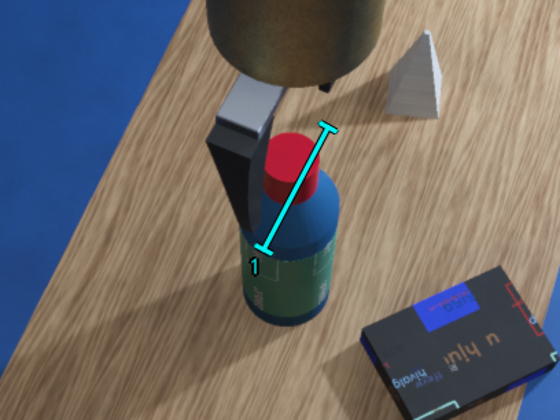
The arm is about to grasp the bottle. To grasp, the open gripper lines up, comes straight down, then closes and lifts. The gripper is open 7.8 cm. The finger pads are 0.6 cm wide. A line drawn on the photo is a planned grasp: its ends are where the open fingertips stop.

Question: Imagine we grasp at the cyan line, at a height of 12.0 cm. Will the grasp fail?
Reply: No.
